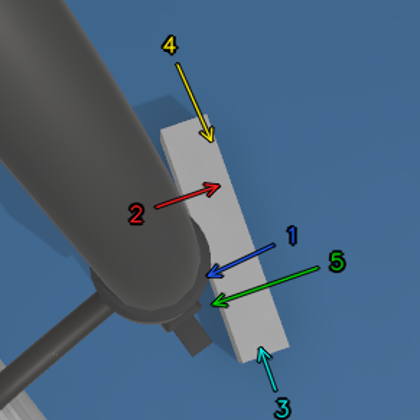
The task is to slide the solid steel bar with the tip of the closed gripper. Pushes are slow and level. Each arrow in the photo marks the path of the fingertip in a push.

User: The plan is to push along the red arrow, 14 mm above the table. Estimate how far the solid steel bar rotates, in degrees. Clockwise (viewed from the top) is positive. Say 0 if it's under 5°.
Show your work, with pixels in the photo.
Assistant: The push goes from [156, 207] to [217, 186].
In the photo, it goes mostly right.
The center of mass is at [222, 239].
The push's line passes above the center of mass.
Pushing right, above the center of mass, turns it clockwise.
Answer: 21
